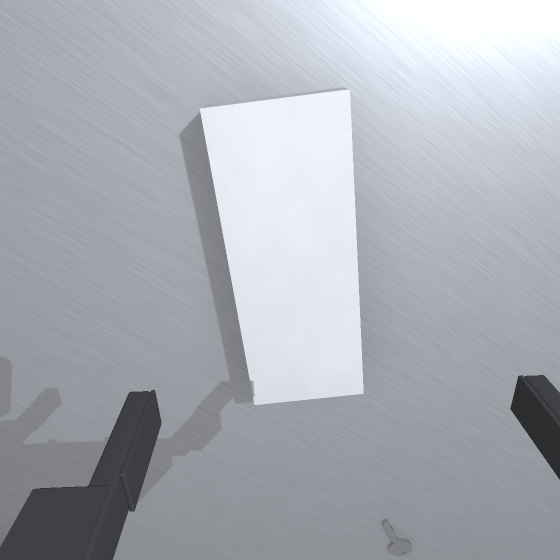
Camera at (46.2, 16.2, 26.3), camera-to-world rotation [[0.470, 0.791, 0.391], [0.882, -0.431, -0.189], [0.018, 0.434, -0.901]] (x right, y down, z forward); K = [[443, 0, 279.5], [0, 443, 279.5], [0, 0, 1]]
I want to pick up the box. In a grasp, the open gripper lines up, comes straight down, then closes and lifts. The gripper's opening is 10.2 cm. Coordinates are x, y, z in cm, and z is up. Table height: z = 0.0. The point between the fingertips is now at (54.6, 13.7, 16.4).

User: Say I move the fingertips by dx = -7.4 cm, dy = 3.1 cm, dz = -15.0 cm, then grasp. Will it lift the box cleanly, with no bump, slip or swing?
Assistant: No

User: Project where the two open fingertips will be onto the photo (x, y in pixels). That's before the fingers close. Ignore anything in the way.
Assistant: (193, 83) and (391, 75)

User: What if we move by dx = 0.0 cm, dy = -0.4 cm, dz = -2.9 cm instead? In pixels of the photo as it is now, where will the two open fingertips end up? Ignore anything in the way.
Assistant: (168, 352) and (460, 340)

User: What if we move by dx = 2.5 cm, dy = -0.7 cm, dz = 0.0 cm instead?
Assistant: (185, 469) and (511, 456)

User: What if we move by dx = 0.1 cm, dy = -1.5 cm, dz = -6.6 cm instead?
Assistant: (165, 315) and (403, 305)
